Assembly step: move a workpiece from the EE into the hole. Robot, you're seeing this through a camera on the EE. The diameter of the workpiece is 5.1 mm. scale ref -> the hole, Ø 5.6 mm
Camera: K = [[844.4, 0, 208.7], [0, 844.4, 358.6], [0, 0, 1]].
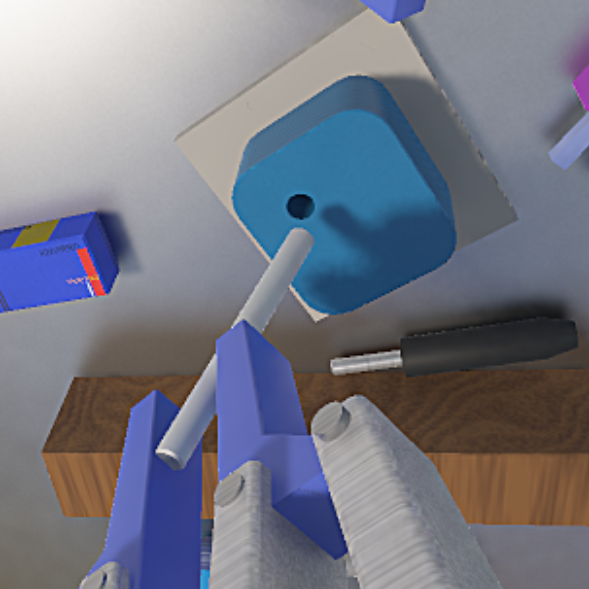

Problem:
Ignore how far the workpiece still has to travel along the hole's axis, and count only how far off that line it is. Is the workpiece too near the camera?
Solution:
No
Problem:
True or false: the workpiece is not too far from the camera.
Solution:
False
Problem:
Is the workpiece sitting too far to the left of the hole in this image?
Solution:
No
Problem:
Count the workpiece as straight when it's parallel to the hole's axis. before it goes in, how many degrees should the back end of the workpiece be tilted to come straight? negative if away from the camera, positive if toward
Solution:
+13°
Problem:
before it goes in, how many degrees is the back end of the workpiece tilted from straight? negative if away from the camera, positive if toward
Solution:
-13°
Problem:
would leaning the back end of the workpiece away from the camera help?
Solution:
no
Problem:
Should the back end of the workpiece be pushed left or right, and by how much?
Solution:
Right, 17°
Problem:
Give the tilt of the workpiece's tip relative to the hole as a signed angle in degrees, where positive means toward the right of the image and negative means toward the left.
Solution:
+17°
